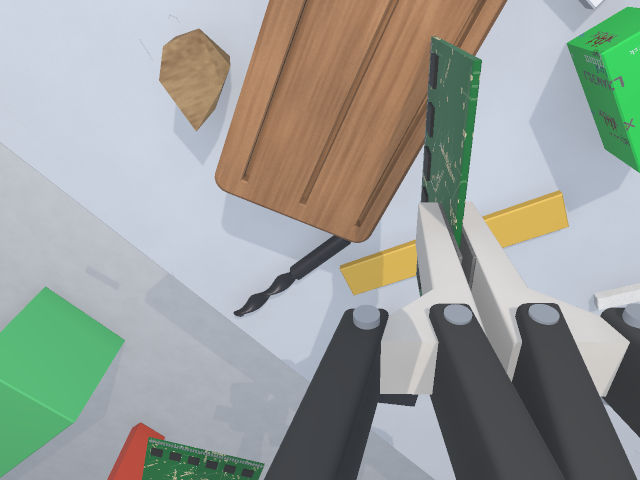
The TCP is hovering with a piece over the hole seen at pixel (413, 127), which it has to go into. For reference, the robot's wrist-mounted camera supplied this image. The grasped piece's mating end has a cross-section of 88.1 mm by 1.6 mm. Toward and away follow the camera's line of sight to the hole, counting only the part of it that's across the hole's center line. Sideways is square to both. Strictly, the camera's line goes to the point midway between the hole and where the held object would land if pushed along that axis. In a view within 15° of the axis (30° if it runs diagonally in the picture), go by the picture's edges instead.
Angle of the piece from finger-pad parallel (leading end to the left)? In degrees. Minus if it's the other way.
-2
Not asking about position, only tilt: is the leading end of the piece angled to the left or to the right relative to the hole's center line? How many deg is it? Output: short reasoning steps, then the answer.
Leading end at (424, 171)
20 mm back along its center line: (432, 193)
If it were straight, that would be at (434, 195)
The difference has a component of 0.9 px to the left
At about 3.26 px/mm, that's 0.9 / 3.26 = 0.3 mm
Its rear end leans asin(0.3 / 20) = 1° that way, so its leading end points to the right
Answer: right, 1°
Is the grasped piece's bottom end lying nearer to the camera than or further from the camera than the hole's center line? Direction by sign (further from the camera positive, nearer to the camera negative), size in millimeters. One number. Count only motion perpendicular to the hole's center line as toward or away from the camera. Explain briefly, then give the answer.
Leading end at (424, 171), hole at (413, 127)
Gap along the axis ≈ 3.5 mm
Pushed straight in, it lands at (423, 167)
Its miss has a component of 41.2 px further from the camera
Scale that way ≈ 2.62 px/mm
Offset = 41.2 / 2.62 = 15.7 mm
Answer: +15.7
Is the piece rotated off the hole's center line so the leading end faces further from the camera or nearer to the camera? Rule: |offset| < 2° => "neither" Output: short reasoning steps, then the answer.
If it were straight, the piece would be seen about 25° from end-on
It's seen about 21° from end-on
Its rear end leans 25 - 21 = 4° nearer to the camera, so its leading end points further from the camera
Answer: further
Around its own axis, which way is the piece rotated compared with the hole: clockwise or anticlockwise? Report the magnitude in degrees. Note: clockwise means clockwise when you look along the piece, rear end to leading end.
anticlockwise, 26°
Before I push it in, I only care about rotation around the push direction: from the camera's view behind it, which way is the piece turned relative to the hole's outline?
Counterclockwise
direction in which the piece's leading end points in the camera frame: [0.10, -0.49, 0.87]
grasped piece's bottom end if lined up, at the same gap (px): (414, 130)
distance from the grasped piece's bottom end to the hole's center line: 15.9 mm
